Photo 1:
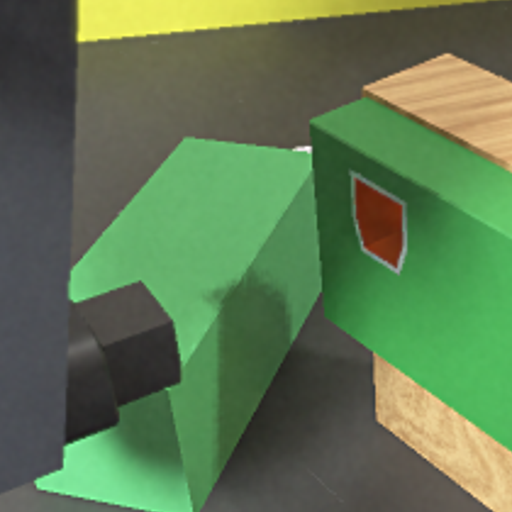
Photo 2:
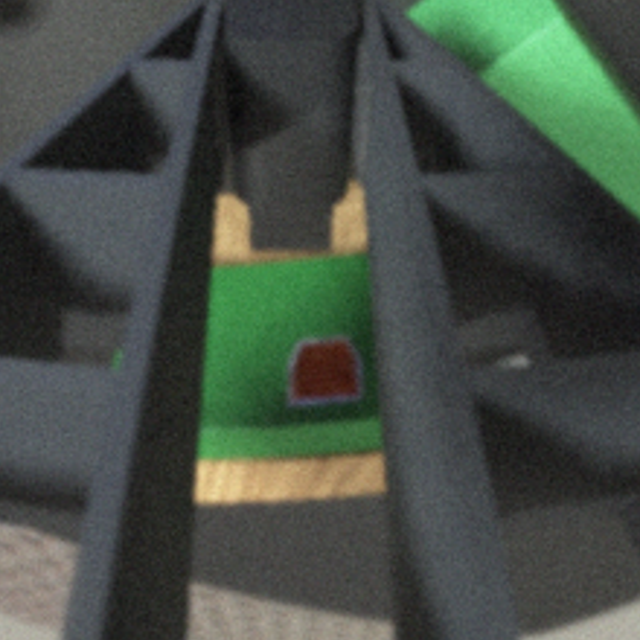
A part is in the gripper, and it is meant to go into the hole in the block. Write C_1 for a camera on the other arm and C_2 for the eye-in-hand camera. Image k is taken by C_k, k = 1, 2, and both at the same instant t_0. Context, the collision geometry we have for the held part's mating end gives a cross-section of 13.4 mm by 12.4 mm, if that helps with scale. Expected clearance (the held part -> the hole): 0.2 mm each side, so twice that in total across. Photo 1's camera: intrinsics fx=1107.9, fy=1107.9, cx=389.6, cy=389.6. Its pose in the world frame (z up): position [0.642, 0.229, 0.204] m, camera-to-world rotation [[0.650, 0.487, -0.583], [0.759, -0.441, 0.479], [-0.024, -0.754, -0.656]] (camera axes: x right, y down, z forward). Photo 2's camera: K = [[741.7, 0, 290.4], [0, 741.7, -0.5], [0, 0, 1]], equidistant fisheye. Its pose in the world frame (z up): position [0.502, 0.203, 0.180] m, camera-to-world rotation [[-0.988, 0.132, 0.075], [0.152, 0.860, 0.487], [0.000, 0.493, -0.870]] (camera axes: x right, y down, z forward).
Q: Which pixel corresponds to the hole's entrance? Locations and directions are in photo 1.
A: (379, 225)

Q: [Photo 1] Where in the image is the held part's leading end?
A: (164, 334)

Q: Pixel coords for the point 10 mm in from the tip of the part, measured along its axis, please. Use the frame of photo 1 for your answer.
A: (103, 356)

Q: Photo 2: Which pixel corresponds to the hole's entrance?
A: (324, 369)

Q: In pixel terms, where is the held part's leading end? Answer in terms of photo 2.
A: (290, 221)

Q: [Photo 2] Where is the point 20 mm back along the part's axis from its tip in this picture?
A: (290, 124)

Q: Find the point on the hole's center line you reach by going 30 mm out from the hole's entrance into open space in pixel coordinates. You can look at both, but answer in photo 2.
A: (303, 279)

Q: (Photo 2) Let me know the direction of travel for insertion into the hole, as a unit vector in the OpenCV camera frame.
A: [0.15, 0.86, 0.49]

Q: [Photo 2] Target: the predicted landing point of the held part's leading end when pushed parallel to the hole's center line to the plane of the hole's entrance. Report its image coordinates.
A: (324, 365)

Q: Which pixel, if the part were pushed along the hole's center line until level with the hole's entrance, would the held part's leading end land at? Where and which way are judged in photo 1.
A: (379, 230)

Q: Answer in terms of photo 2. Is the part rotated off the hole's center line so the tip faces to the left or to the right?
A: left

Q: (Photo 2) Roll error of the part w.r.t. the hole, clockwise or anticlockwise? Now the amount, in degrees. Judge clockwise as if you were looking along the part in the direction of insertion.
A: 0°

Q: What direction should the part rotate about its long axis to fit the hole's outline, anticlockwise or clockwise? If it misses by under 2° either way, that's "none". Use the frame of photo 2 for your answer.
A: none

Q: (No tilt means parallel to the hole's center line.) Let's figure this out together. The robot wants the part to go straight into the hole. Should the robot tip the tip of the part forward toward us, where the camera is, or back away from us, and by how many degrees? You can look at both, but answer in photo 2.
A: Forward toward us, 2 degrees.

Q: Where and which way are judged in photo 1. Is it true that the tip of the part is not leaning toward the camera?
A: No

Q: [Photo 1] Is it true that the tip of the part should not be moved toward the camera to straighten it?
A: Yes
